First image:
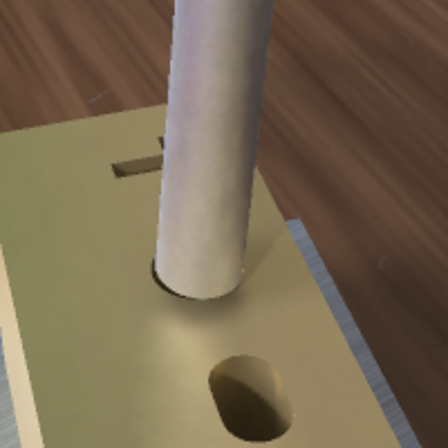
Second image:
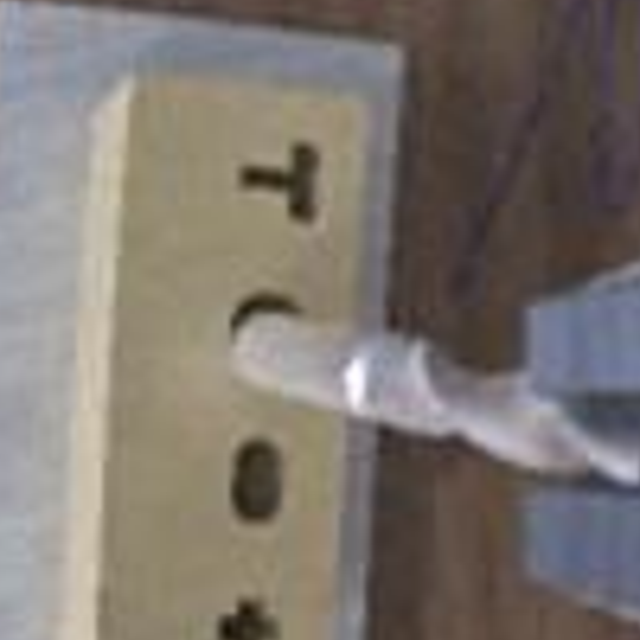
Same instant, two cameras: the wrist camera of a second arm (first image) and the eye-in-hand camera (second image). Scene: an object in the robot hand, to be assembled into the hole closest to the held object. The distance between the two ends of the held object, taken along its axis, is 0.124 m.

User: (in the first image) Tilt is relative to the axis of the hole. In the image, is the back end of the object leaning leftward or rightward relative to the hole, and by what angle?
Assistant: Rightward, 6°
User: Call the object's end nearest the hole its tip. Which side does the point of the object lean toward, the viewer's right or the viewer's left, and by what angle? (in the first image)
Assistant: The viewer's left, 6°
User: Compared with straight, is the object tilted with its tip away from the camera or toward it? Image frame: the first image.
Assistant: It's tilted with its tip away from the camera.
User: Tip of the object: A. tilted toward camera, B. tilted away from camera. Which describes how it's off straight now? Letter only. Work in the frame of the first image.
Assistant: B
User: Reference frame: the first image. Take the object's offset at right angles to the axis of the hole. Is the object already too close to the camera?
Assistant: Yes
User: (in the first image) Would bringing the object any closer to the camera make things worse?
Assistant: Yes
